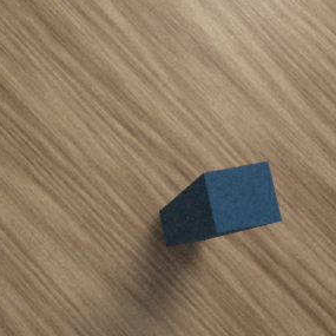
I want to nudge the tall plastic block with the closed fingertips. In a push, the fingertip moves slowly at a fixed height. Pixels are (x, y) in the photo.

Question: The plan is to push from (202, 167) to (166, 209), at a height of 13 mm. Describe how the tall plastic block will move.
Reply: It slides, and turns counterclockwise by about 30° (seen from above).
